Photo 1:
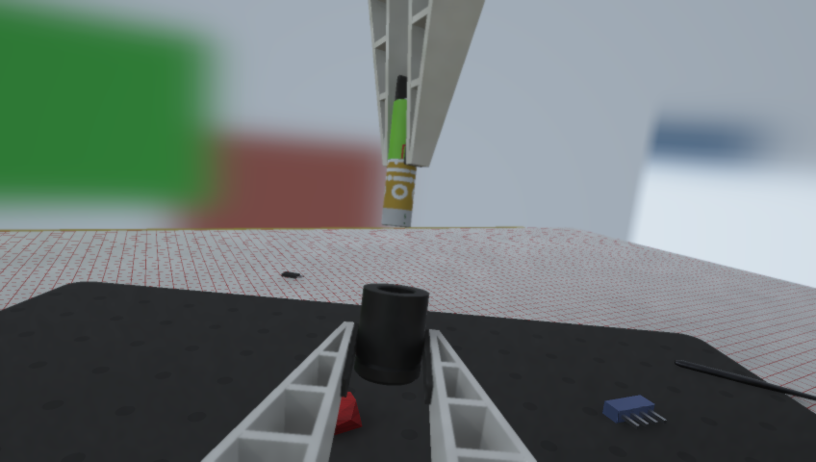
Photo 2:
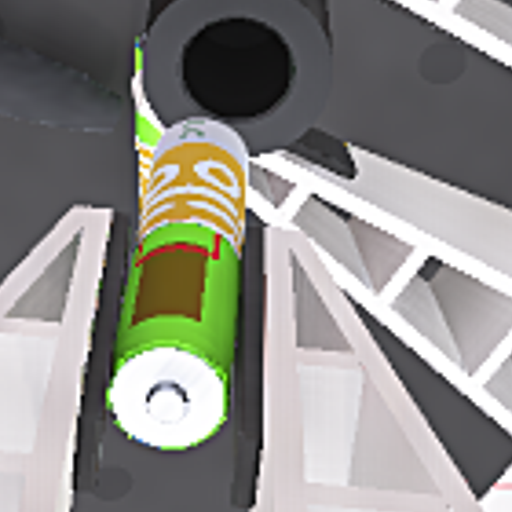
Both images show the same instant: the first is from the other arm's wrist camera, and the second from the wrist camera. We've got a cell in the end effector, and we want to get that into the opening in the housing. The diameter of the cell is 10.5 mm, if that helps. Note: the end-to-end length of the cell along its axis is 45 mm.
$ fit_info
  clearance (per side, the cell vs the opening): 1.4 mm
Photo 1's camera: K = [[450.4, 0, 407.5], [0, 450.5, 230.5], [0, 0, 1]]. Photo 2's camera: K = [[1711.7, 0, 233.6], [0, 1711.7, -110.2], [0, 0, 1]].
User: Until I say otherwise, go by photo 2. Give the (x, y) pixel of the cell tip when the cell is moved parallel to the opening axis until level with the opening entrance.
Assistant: (207, 78)
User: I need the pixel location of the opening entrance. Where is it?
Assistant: (236, 71)
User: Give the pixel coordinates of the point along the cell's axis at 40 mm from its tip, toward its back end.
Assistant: (171, 371)
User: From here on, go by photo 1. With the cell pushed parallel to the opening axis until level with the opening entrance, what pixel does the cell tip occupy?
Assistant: (388, 287)
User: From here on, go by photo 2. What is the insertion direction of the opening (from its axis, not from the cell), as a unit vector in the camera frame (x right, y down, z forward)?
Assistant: [0.02, -0.31, 0.95]
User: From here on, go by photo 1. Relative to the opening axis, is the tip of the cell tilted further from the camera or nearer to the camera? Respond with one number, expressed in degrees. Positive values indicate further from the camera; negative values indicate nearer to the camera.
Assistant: -1
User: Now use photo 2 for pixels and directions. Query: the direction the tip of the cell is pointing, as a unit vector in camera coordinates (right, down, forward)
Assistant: [0.05, -0.30, 0.95]
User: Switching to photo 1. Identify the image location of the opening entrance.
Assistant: (396, 289)
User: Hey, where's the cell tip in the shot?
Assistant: (395, 226)
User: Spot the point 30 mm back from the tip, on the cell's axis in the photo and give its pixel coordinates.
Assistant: (404, 142)
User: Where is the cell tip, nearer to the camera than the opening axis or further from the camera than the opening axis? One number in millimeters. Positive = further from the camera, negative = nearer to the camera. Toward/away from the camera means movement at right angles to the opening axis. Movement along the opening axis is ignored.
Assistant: 2.4
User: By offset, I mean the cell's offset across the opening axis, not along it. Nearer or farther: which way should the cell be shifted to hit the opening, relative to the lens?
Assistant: Nearer
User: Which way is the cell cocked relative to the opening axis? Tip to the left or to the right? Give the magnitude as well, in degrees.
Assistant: Right, 1°
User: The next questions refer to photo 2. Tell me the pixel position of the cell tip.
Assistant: (201, 161)
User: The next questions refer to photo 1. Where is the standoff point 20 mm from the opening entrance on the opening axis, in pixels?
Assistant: (403, 233)
